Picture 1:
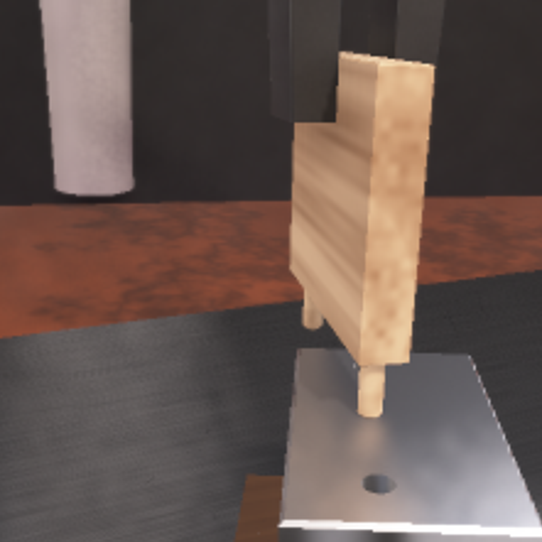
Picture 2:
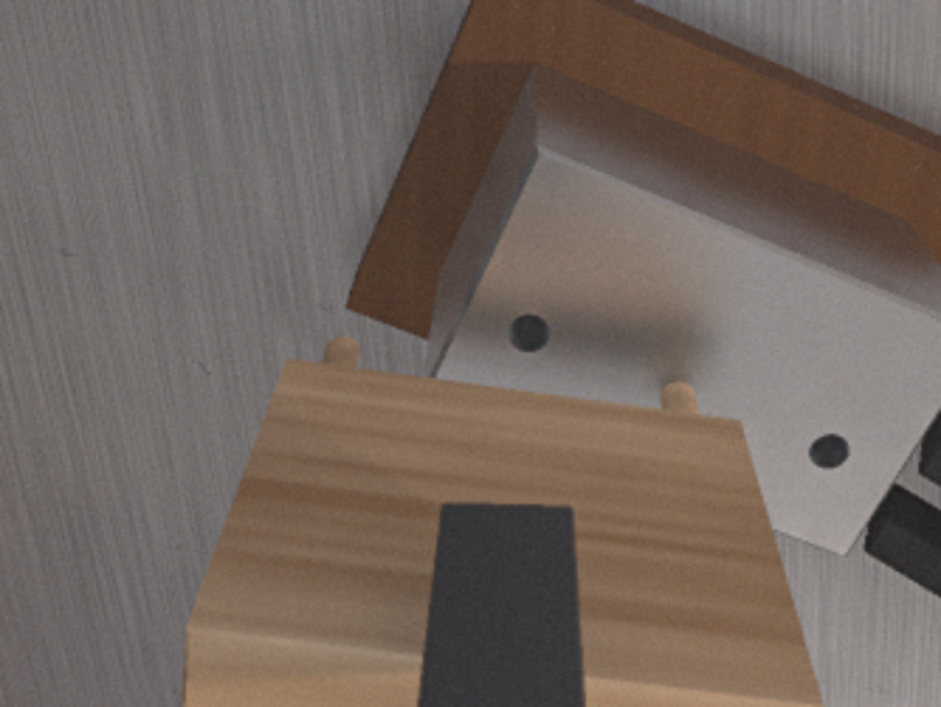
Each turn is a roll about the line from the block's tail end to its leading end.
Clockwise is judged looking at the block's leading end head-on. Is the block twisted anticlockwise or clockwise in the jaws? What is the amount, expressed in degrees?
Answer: 7° anticlockwise
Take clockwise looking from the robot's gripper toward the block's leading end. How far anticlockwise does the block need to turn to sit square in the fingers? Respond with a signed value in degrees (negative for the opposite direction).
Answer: 7
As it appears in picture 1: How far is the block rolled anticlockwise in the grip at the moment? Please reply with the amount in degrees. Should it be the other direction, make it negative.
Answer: -7
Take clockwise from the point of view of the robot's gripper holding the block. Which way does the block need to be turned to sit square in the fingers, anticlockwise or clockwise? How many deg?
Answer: 7° anticlockwise
